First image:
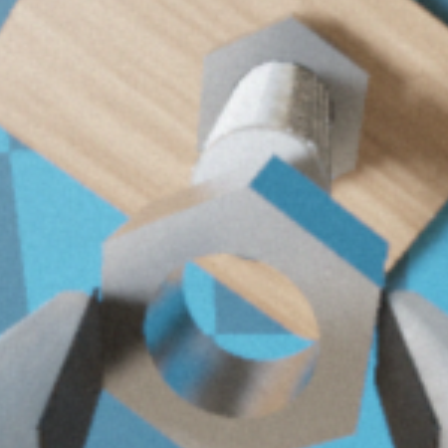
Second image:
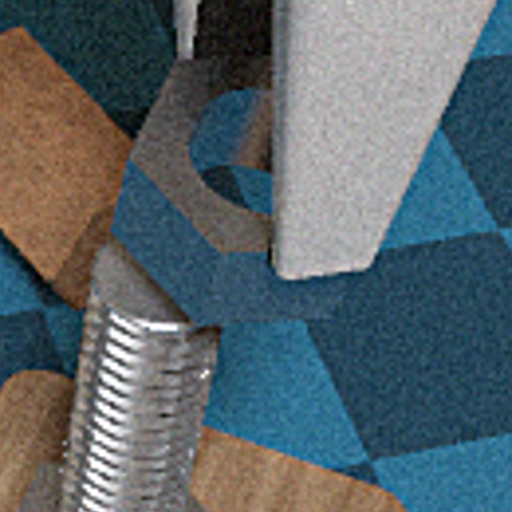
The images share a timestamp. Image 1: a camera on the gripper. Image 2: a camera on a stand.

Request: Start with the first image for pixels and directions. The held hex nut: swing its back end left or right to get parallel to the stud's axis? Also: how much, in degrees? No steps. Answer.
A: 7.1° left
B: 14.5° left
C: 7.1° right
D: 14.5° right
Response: C
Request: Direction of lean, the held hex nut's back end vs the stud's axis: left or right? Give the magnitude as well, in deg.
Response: left, 7.1°
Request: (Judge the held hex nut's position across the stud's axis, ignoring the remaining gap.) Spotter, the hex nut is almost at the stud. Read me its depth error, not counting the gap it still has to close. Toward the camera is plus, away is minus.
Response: -10.4 mm
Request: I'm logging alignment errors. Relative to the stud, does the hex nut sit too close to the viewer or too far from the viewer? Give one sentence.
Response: It sits too far from the viewer.
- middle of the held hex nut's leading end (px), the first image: [259, 288]
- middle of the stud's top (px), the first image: [258, 195]
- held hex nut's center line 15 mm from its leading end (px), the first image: [234, 332]
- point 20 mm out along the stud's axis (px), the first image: [247, 240]
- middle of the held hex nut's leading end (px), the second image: [241, 225]
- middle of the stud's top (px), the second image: [162, 274]
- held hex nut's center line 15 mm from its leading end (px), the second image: [262, 159]
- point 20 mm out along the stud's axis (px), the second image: [180, 173]
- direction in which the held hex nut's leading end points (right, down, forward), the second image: [-0.14, 0.64, 0.76]
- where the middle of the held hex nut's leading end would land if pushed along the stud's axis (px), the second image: [234, 260]
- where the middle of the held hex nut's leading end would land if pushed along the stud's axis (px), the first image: [262, 270]
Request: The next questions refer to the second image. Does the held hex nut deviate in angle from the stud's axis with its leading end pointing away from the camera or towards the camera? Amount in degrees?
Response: away, 6.5°
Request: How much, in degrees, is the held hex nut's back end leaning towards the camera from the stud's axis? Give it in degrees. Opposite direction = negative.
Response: 6.5
